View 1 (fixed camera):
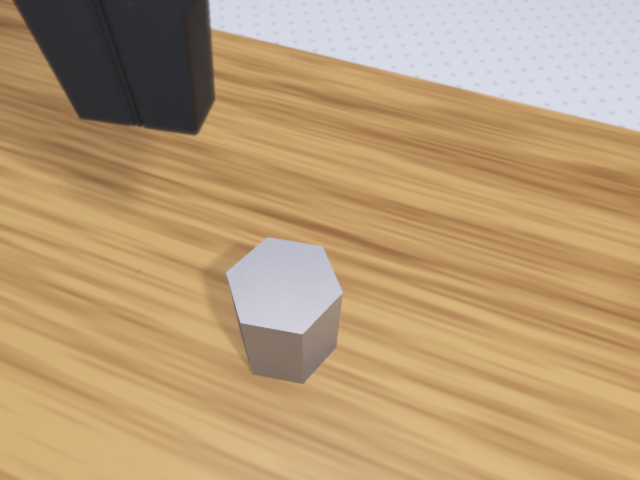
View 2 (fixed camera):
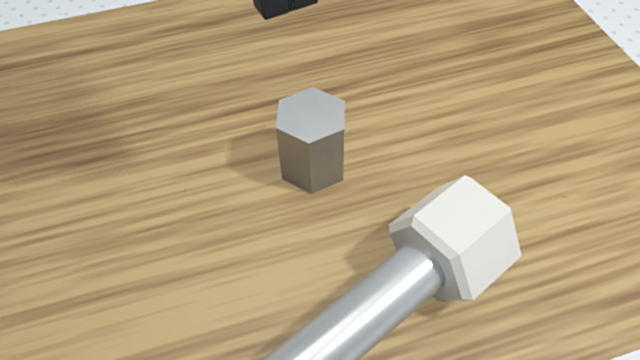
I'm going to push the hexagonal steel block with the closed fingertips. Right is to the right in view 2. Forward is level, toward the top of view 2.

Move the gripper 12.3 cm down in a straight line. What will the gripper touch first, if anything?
The hexagonal steel block
